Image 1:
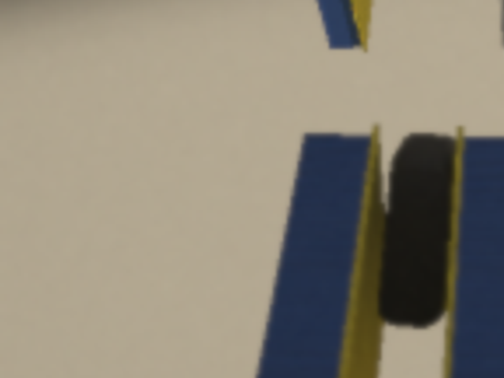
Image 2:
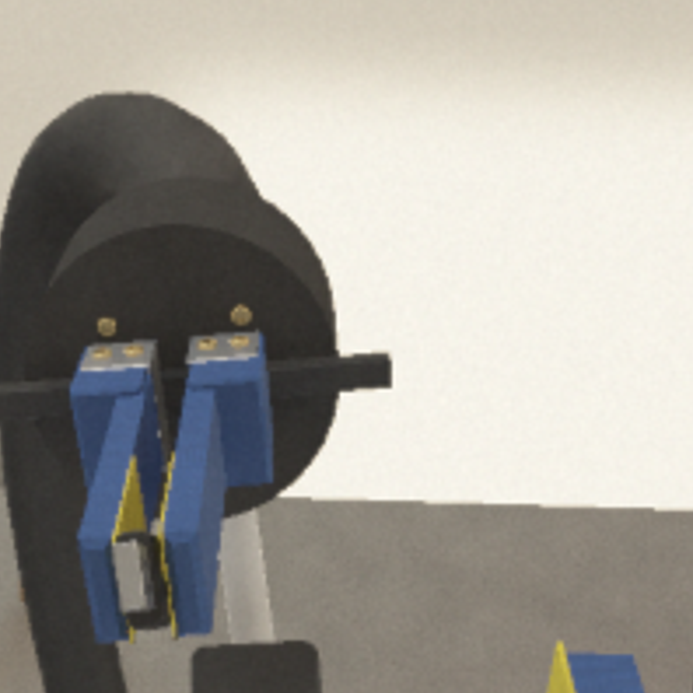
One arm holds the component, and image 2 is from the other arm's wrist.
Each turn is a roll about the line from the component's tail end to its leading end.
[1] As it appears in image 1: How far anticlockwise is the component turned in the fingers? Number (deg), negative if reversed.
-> -5
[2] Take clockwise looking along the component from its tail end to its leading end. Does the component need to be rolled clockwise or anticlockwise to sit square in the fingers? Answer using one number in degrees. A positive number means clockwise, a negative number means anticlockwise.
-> -5
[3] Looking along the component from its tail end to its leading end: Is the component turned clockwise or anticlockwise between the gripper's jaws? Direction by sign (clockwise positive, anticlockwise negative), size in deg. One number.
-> 5
